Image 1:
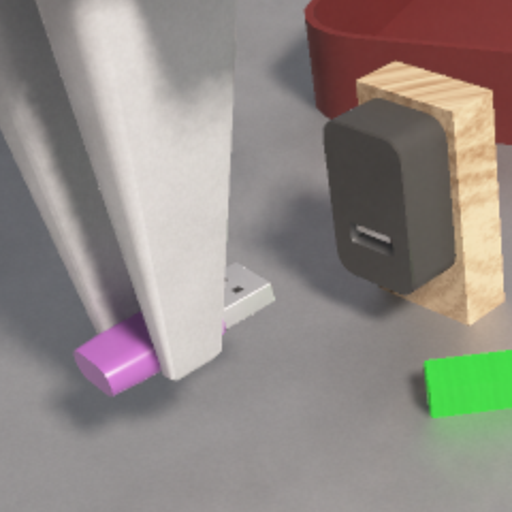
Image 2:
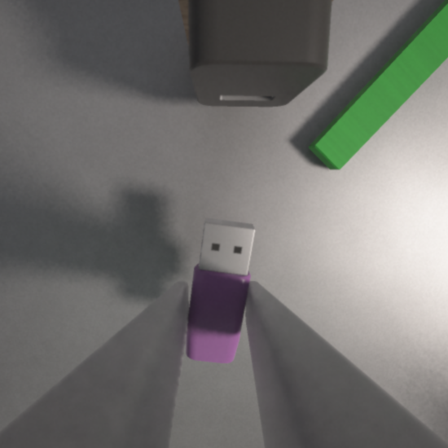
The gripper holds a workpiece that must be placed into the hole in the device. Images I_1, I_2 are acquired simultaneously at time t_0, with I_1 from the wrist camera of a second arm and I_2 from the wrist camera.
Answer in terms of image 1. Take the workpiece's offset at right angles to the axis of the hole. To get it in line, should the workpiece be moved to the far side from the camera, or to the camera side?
To the camera side, 1.2 mm.

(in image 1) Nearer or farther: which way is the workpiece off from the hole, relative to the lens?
Farther

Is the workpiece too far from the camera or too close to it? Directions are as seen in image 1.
Too far from the camera, by 1.2 mm.

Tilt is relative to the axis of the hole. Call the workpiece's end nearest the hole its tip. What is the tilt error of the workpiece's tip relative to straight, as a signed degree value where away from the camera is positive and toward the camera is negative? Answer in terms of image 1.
-9°

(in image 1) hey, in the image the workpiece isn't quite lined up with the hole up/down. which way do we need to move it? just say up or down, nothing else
down

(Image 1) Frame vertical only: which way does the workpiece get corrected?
Toward the bottom

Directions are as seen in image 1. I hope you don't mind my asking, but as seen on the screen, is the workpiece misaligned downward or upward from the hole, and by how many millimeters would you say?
Upward, 4.7 mm
